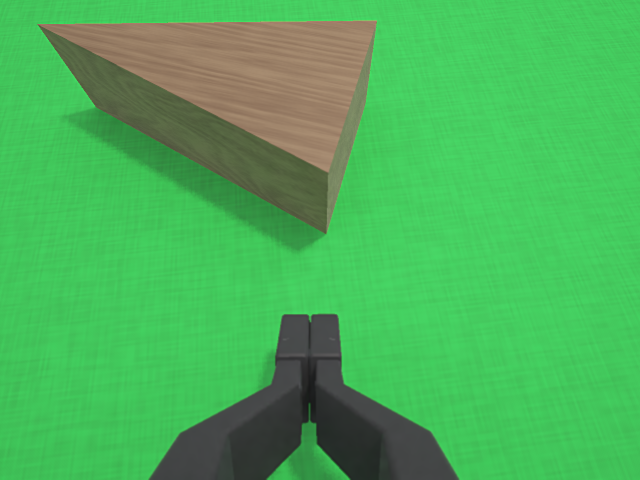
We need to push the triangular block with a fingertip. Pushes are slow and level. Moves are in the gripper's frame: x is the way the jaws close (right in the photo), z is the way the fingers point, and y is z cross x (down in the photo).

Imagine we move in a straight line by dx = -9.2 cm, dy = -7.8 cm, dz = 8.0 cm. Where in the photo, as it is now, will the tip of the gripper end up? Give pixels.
[85, 67]

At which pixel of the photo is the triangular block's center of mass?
[251, 109]

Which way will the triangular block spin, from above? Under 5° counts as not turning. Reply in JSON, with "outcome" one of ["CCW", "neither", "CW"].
{"outcome": "CW"}

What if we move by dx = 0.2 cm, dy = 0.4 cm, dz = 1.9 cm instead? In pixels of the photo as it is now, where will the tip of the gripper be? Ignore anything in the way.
[317, 322]

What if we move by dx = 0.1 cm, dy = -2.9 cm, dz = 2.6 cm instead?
[312, 220]

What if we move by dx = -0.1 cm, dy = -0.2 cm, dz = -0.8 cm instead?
[306, 356]
